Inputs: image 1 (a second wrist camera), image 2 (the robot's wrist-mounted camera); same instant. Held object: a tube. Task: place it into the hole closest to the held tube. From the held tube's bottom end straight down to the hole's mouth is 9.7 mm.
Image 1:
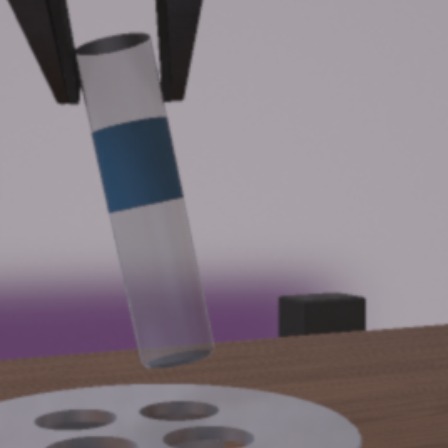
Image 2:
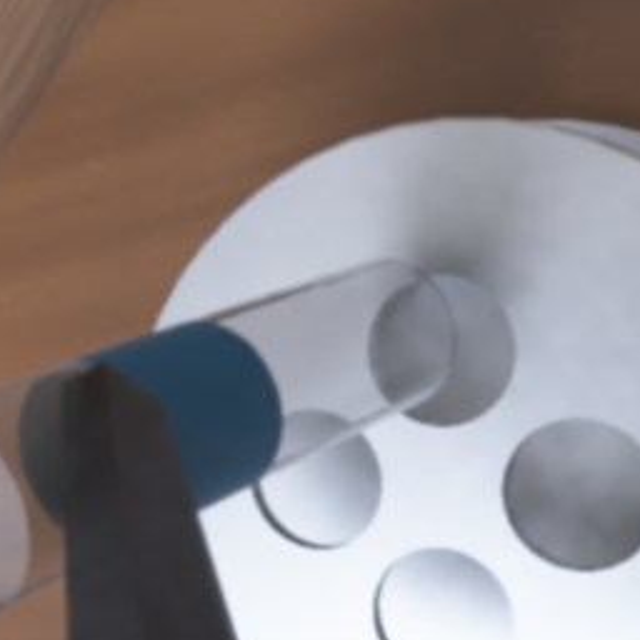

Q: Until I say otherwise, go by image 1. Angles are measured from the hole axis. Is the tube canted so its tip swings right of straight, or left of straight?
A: Right
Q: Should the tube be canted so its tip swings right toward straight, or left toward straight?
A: Left
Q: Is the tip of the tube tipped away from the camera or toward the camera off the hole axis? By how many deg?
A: Away, 1°
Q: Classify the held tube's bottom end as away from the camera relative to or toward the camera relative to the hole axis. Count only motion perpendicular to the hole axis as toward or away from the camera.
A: Away
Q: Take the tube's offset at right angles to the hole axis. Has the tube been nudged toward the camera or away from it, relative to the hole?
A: Away from it
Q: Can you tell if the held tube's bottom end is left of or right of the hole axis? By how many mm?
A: Right, 0.2 mm
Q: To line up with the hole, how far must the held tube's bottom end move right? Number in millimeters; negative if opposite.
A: -0.2
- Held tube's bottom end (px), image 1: (178, 358)
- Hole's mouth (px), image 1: (179, 410)
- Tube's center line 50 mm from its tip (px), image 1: (126, 109)
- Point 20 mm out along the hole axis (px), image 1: (176, 310)
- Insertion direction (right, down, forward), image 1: [0.02, 0.99, 0.11]
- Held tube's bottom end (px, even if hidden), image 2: (391, 332)
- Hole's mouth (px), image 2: (440, 351)
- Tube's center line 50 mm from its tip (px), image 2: (63, 468)
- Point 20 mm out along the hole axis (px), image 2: (368, 376)
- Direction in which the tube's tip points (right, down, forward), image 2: [0.64, -0.28, 0.71]
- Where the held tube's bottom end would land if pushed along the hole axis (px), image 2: (424, 322)
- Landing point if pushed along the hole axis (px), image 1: (179, 406)
